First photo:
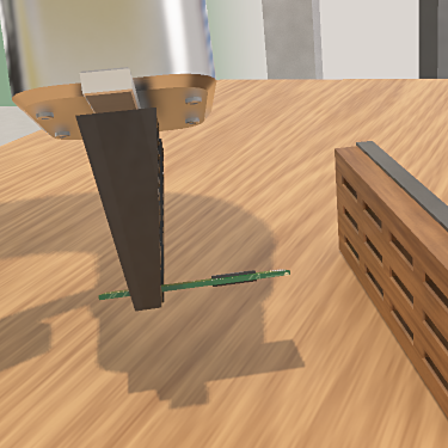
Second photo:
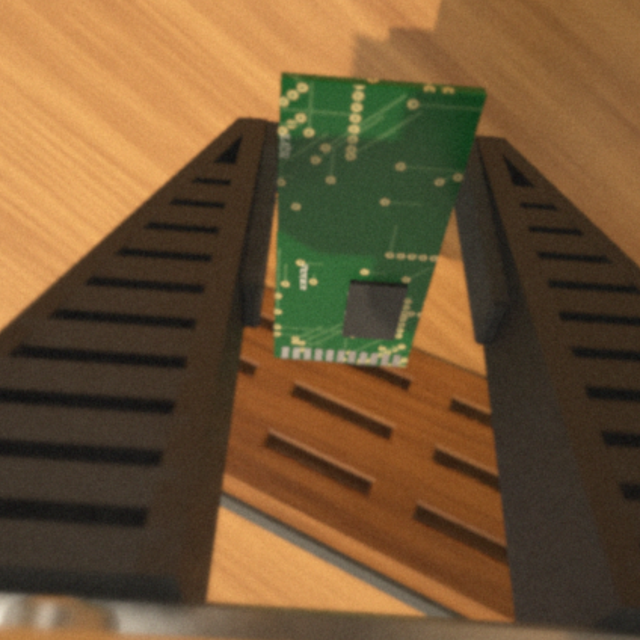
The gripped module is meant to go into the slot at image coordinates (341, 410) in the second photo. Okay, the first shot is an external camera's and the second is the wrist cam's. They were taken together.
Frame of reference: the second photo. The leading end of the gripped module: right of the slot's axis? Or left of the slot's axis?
Left

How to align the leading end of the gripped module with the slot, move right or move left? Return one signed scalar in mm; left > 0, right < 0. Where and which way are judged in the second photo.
-2.1

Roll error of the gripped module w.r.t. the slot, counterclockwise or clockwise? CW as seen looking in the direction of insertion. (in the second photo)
Counterclockwise

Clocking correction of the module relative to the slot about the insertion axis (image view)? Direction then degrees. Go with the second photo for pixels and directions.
CW 22 deg

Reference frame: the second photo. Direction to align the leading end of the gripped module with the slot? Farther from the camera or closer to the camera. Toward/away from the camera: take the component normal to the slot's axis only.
Farther

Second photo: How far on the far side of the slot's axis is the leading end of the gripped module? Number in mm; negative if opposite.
-10.9
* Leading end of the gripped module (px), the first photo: (285, 271)
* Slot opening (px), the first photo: (400, 286)
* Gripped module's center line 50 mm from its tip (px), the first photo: (135, 291)
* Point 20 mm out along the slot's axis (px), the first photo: (345, 294)
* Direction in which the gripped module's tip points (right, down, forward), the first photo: [0.98, -0.13, 0.15]
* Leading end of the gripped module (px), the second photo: (339, 358)
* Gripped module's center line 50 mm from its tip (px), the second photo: (373, 150)
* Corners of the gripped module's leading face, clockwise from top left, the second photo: (274, 350), (404, 359), (405, 367), (273, 358)
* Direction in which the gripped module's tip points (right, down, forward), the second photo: [-0.06, 0.71, 0.70]
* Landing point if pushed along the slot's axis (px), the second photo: (324, 452)
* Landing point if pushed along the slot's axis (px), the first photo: (399, 256)
